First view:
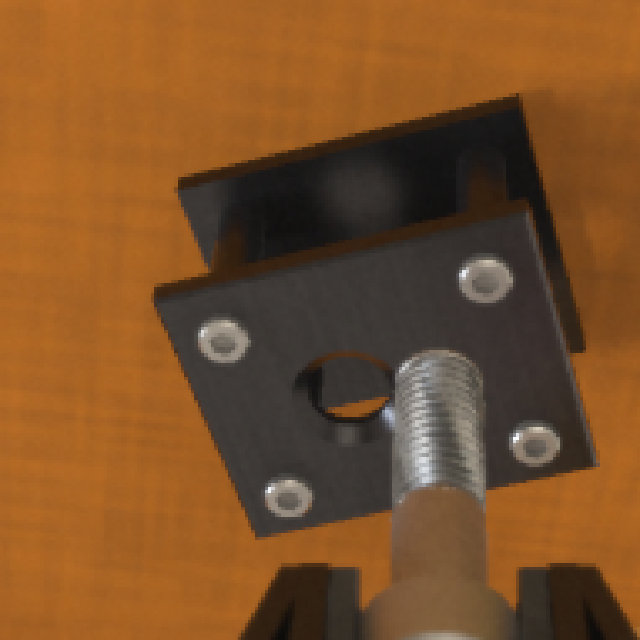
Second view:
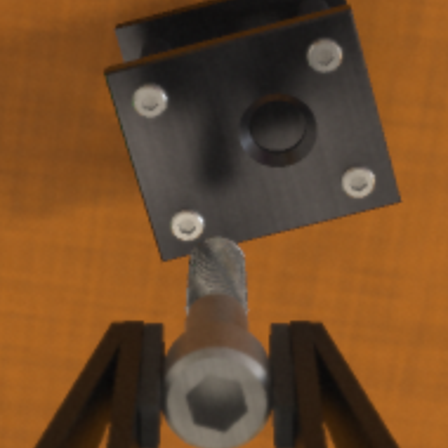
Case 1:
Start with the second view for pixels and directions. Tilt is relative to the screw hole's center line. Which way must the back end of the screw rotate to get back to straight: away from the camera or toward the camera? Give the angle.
Away from the camera, 4°
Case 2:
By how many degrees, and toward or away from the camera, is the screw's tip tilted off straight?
4 degrees, away from the camera.
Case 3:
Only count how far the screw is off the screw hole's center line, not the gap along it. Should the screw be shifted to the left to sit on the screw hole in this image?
No
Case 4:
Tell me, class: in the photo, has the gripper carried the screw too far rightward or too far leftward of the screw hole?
It has carried it too far leftward.
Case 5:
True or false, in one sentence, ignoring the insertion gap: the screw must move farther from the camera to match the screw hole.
False, it must not move farther from the camera.
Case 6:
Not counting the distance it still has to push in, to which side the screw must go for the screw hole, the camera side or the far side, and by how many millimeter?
To the camera side, 13 mm.
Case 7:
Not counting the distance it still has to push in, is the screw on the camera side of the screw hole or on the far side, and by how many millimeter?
On the far side, 13 mm.
